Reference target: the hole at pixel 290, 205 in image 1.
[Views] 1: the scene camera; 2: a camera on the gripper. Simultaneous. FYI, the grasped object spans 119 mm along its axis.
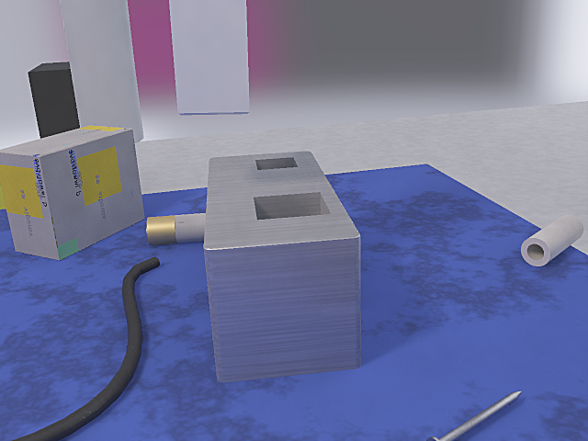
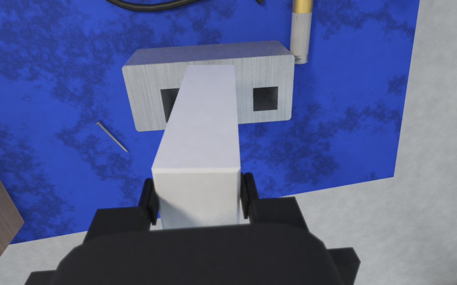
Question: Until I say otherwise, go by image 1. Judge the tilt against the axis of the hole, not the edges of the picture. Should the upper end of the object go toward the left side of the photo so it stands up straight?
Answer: Yes
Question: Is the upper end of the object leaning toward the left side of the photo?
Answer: No
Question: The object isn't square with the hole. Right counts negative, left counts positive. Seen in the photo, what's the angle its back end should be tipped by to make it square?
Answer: 2°
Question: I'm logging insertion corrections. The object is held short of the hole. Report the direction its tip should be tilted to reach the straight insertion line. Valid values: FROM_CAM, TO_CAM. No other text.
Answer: TO_CAM
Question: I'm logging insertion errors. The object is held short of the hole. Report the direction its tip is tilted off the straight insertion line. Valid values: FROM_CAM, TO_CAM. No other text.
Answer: FROM_CAM
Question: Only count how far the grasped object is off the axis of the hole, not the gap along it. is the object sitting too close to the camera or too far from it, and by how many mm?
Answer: too far from the camera, 27.5 mm
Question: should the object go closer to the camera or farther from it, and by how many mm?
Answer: closer to the camera, 27.5 mm
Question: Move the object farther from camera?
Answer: No
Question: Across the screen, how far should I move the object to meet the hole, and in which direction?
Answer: 31.2 mm to the right
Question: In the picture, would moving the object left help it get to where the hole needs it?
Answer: No
